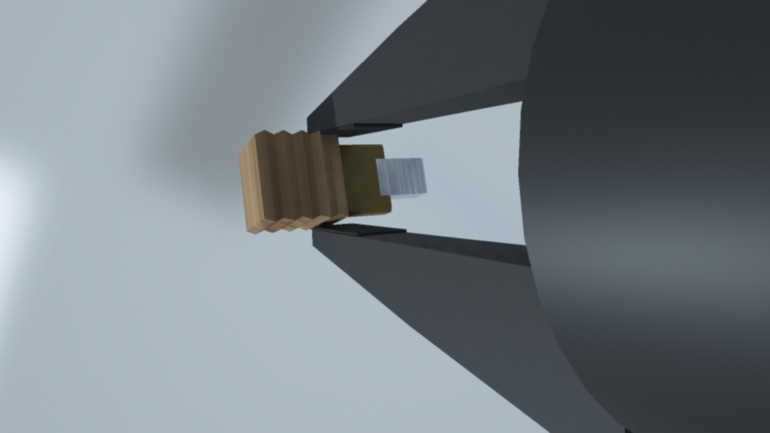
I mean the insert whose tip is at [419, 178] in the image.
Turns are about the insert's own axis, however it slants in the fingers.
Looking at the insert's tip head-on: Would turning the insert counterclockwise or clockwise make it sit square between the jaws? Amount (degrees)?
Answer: Counterclockwise, 13 deg
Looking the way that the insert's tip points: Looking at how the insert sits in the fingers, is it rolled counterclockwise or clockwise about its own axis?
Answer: Counterclockwise
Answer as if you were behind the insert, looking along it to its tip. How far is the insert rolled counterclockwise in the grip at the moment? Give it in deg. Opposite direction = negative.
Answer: +13
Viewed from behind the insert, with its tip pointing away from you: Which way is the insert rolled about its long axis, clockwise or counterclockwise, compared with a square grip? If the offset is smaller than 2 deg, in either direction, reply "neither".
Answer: Counterclockwise
